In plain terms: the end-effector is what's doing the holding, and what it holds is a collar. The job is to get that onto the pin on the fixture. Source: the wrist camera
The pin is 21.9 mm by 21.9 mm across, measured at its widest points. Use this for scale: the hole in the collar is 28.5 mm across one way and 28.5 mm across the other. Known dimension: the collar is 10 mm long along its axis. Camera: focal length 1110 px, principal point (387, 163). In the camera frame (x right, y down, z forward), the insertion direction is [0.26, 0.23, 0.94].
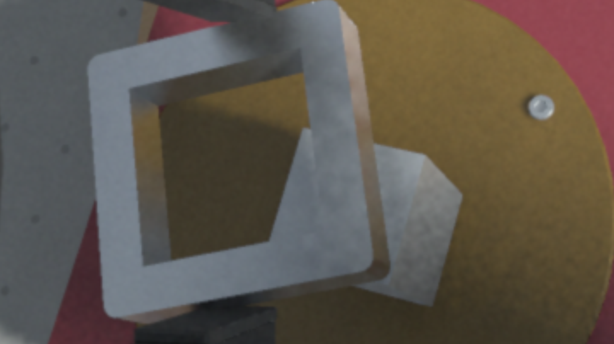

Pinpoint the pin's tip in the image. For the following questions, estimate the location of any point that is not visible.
(344, 204)

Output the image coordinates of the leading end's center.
(247, 171)

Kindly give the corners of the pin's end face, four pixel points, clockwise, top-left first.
(303, 127), (425, 155), (388, 285), (265, 252)

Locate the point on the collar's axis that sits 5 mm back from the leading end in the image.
(235, 164)

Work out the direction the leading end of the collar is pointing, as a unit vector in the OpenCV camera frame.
[0.26, 0.23, 0.94]

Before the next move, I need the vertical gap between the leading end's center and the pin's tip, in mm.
11 mm

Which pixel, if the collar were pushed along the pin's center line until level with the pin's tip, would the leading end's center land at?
(272, 187)

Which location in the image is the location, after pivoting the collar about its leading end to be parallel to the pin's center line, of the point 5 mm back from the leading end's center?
(235, 164)

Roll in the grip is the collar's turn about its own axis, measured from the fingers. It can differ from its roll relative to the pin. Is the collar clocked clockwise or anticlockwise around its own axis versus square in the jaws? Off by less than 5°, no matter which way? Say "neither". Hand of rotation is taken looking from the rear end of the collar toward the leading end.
anticlockwise

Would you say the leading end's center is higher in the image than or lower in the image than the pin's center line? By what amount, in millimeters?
higher, 4 mm

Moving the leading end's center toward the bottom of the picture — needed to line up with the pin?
yes

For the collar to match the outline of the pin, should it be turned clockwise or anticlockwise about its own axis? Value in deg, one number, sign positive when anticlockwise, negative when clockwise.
-24

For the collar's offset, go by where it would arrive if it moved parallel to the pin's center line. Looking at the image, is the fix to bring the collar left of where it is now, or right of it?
The fix is to bring it right.
